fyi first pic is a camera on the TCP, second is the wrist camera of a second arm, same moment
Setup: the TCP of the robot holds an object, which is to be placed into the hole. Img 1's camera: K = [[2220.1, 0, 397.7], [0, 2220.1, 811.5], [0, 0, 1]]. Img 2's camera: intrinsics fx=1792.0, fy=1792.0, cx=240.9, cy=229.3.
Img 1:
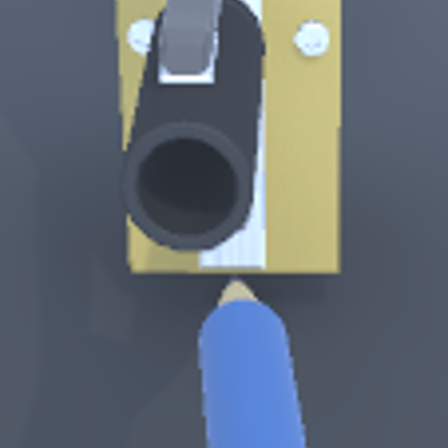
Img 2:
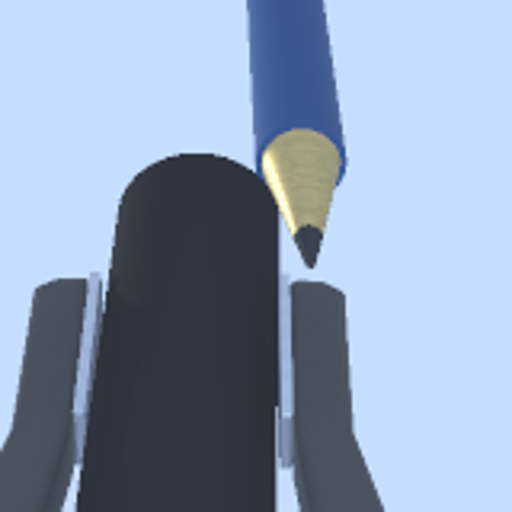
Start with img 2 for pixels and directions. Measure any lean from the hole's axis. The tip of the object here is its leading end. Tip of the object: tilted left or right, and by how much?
Right by 2°
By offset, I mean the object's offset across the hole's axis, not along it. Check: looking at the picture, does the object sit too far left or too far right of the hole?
Too far right
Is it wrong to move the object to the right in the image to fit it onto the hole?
Yes
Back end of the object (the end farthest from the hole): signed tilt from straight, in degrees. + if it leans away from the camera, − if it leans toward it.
5°
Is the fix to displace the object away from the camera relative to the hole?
No
